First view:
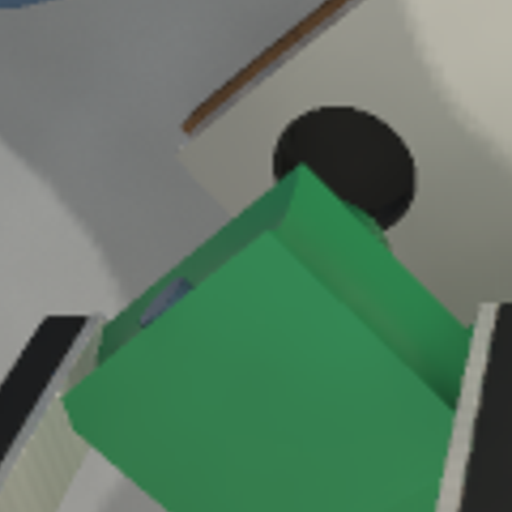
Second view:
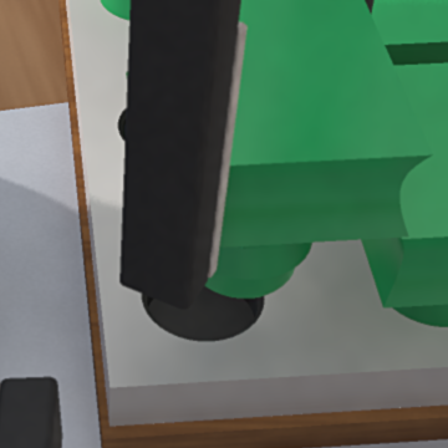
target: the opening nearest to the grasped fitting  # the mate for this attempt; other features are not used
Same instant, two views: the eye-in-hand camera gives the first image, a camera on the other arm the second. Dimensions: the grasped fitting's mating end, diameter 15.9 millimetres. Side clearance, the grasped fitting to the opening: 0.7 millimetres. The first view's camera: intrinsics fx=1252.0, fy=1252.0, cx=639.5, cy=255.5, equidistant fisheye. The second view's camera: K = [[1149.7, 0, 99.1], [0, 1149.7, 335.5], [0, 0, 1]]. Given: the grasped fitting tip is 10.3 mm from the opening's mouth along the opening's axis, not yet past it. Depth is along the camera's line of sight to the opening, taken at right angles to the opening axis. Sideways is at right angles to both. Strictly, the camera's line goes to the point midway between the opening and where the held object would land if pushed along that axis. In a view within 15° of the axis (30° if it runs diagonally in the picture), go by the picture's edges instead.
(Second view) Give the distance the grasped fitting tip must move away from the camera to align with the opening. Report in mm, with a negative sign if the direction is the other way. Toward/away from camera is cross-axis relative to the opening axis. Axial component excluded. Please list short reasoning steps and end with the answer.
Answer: The second view: leading end at [240, 260], opening at [202, 295]
The first view: leading end at [331, 252], opening at [343, 173]
Let g be the gap along the axis, d the offset away from the second view's camera, and s the offset to the right in the second view
s ≈ 5.1 mm
In the second view it looks 5.5 mm out along the axis: 0.69 g + 0.73 d - 0.02 s = 5.5
In the first view it looks 9.3 mm out along the axis: 0.52 g - 0.68 d + 0.51 s = 9.3
Solving: g = 10.2 mm, d = -2.0 mm
Answer: 2.0
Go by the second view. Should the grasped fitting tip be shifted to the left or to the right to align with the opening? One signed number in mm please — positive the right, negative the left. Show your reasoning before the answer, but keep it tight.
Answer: Leading end at [240, 260], opening at [202, 295]
Gap along the axis ≈ 10.3 mm
Pushed straight in, it lands at [234, 308]
Its miss has a component of 33.1 px to the right
Scale that way ≈ 6.51 px/mm
Offset = 33.1 / 6.51 = 5.1 mm
Answer: -5.1
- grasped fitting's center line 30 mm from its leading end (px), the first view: [268, 404]
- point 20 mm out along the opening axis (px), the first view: [303, 255]
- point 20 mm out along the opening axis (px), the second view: [212, 198]
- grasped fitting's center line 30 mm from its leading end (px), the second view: [265, 93]
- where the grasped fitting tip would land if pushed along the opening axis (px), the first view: [349, 211]
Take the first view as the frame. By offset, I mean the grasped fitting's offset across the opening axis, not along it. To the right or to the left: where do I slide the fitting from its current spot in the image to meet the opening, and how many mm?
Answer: To the left, 2.8 mm
